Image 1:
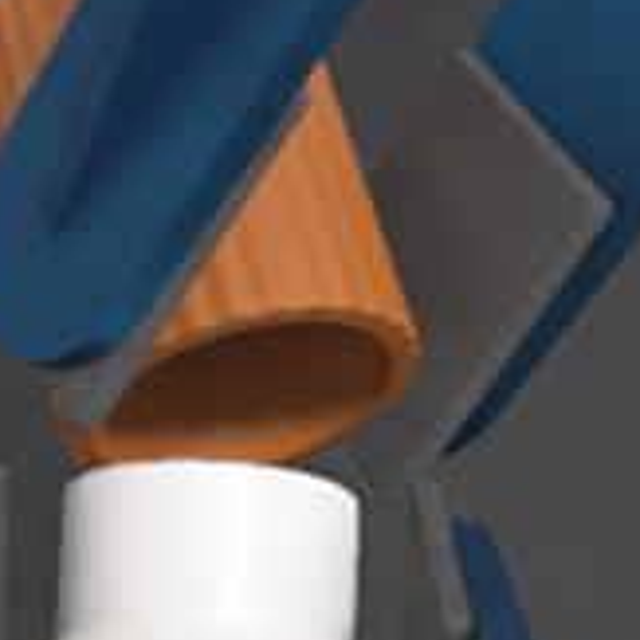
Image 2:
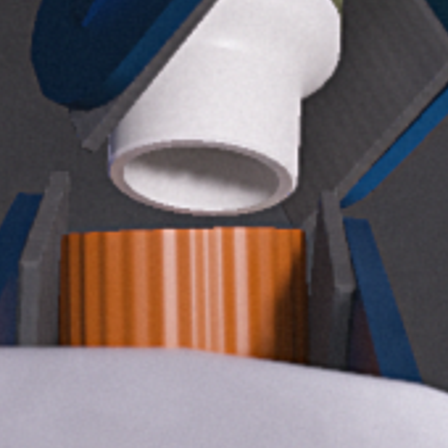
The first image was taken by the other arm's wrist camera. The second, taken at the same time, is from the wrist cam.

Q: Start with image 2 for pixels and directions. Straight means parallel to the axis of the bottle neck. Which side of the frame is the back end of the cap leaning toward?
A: Right
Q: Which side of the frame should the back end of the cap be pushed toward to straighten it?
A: Left
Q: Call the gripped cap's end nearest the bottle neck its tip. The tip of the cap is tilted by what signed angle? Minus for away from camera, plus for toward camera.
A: +20°
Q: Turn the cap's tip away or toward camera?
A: away
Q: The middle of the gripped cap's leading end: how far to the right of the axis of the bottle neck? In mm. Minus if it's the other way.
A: -1.6
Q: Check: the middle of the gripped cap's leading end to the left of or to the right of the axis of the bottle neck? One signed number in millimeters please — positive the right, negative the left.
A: -1.6
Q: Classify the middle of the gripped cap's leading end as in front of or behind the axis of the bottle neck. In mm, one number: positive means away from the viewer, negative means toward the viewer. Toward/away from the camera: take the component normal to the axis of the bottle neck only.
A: -1.1
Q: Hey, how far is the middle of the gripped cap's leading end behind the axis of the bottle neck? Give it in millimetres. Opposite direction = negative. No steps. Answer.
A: -1.1
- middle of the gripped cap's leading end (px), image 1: [244, 403]
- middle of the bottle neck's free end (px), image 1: [211, 495]
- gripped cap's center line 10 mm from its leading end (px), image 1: [208, 277]
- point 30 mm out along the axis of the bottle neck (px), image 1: [232, 75]
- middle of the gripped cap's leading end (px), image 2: [181, 233]
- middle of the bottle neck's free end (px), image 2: [201, 179]
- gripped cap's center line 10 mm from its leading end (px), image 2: [183, 336]
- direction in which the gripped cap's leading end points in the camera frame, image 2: [-0.02, -0.99, 0.13]
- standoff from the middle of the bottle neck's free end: 6.4 mm
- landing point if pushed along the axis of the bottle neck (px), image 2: [186, 173]
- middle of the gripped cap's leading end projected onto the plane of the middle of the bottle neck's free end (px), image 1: [240, 497]
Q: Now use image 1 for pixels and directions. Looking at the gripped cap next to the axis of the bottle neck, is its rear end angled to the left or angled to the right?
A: left
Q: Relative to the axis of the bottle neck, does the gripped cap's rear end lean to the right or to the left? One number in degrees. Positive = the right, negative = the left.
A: -17
